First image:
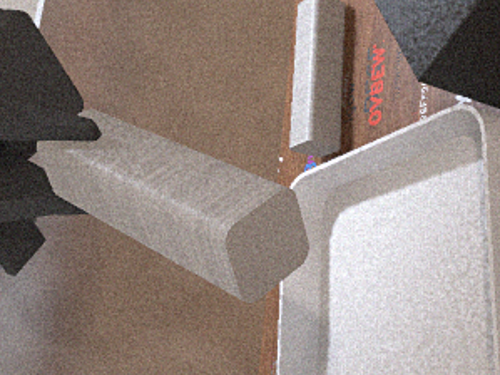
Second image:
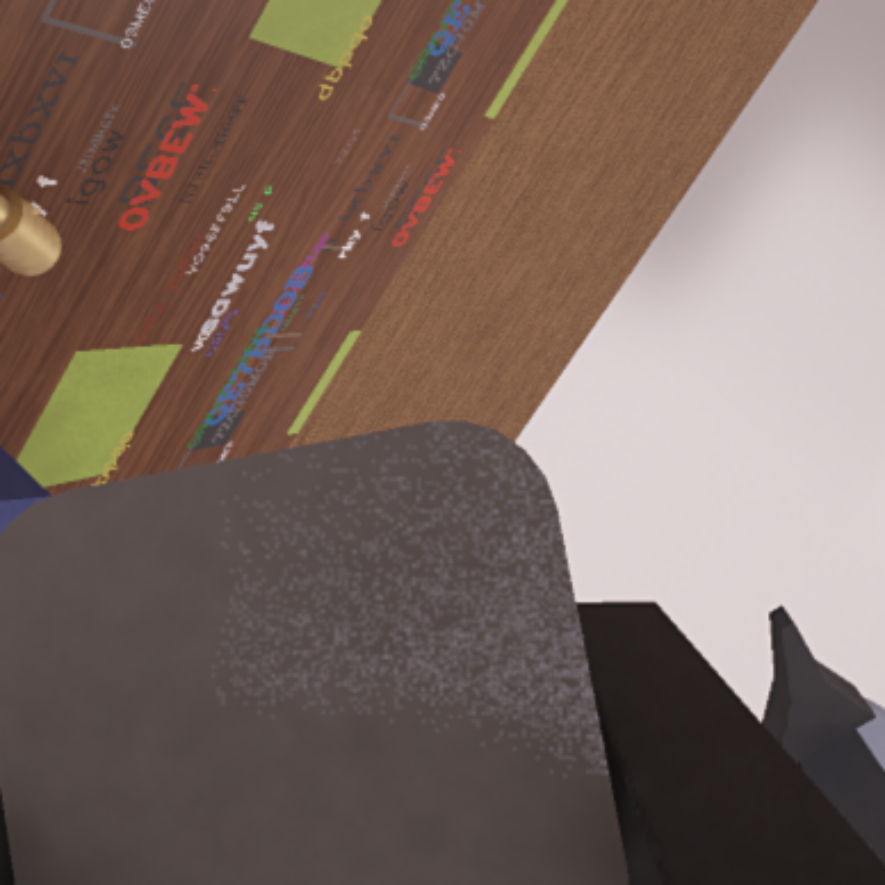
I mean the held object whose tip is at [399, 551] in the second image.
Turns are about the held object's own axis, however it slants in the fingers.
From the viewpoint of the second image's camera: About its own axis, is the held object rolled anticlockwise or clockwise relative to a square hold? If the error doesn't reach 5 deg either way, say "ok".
anticlockwise
